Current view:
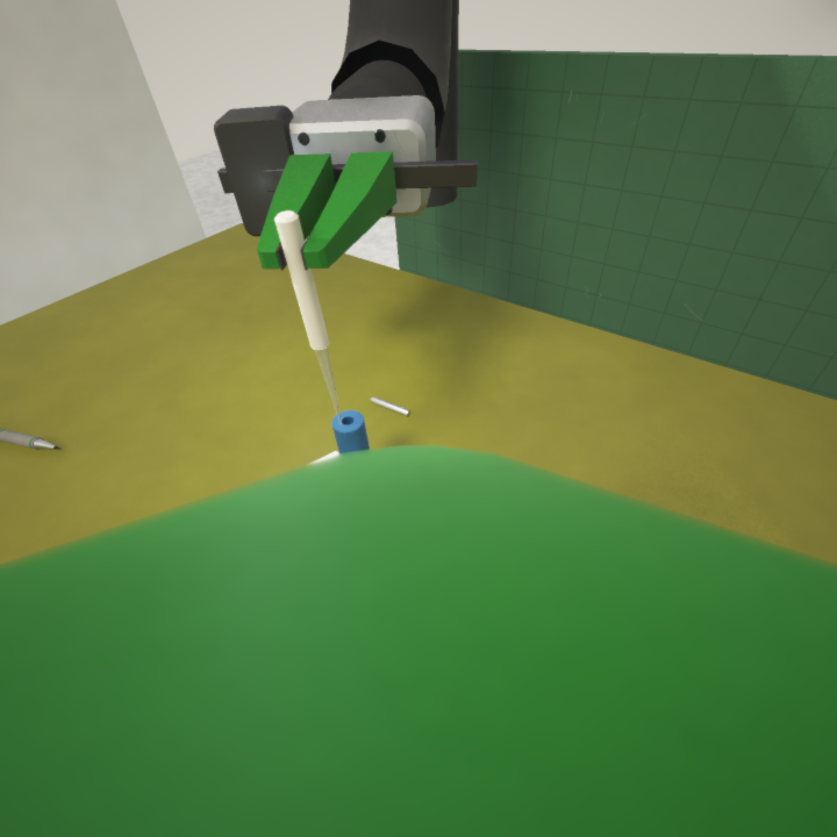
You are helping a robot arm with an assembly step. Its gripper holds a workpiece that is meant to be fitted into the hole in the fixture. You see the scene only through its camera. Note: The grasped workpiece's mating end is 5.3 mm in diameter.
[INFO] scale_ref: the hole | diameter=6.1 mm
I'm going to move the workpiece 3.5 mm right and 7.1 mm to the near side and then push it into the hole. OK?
No. That move goes the wrong way. Tilt the workpiece's top 2 deg to the far side, pivoting on its tip. Move the workpiece 3.5 mm right and 7.1 mm to the far side. Then guide it straight in.
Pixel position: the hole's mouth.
(347, 420)
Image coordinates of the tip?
(340, 423)
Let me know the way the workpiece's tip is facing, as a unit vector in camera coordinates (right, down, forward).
[0.06, 0.68, 0.73]
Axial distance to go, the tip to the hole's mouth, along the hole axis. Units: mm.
5.8 mm
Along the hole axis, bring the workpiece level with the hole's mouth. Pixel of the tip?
(342, 432)
